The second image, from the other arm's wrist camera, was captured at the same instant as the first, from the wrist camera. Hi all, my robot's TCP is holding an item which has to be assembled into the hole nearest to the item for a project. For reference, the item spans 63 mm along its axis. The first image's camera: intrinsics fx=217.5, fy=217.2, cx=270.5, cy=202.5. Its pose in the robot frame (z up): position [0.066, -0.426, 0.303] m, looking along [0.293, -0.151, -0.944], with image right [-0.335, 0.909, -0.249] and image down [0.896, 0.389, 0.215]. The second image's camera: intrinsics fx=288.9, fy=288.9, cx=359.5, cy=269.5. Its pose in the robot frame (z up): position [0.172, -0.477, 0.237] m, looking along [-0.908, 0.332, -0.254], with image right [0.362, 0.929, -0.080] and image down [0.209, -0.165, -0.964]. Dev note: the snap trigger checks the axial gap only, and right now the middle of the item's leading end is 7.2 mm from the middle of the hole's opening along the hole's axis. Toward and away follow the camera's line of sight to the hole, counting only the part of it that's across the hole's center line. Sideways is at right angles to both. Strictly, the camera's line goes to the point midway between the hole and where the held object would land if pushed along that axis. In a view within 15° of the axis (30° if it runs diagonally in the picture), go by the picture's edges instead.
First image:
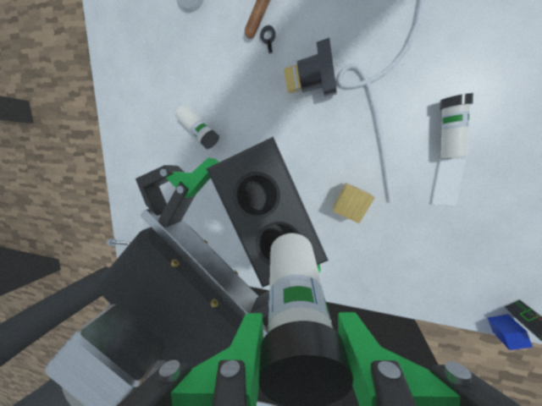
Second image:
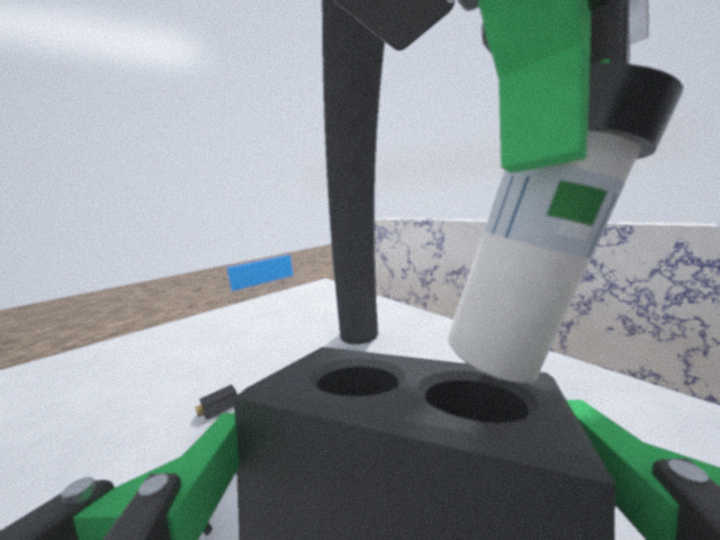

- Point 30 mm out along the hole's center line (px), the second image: (472, 271)
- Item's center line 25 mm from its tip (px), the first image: (295, 284)
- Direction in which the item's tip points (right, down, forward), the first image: [0.02, -0.42, 0.91]
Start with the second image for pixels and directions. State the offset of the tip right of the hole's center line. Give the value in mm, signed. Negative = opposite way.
3.7
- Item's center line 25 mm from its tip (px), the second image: (524, 267)
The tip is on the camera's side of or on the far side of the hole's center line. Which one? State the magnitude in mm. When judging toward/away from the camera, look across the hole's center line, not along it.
6.0 mm to the far side
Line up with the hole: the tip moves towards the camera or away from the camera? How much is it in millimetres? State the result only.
6.0 mm towards
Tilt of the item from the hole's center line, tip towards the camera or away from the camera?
Away
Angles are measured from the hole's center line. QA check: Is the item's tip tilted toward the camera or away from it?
The tip is tilted 7° away from the camera.
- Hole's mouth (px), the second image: (473, 391)
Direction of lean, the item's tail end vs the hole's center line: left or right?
Right
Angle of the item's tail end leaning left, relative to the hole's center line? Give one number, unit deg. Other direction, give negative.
-18
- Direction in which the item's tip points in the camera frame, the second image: [-0.23, 0.94, 0.25]
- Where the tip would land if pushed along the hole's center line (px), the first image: (290, 246)
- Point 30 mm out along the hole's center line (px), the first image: (277, 263)
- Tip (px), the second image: (489, 357)
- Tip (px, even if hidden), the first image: (291, 250)
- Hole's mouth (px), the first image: (278, 244)
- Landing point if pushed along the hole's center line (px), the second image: (489, 384)
